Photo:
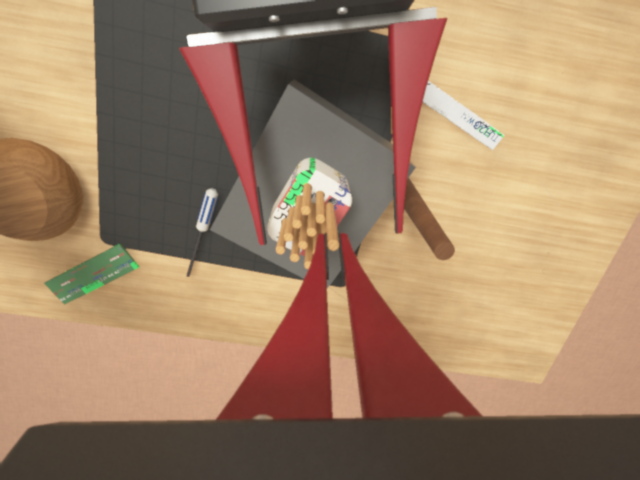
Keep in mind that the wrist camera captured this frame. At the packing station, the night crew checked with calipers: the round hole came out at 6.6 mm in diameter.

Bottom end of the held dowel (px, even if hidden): (329, 206)
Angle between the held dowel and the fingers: 6.4°
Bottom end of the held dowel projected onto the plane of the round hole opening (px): (329, 199)
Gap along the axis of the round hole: 14 mm
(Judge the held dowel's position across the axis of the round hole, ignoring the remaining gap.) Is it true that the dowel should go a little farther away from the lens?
Yes
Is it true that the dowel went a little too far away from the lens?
No
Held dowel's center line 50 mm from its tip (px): (331, 230)
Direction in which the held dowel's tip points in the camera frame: [0.00, -0.33, 0.95]
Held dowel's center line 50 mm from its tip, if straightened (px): (332, 240)
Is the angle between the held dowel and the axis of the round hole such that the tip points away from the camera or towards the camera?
Away
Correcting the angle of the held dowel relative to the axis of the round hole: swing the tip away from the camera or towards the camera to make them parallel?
Towards
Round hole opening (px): (332, 202)
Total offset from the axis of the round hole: 3 mm
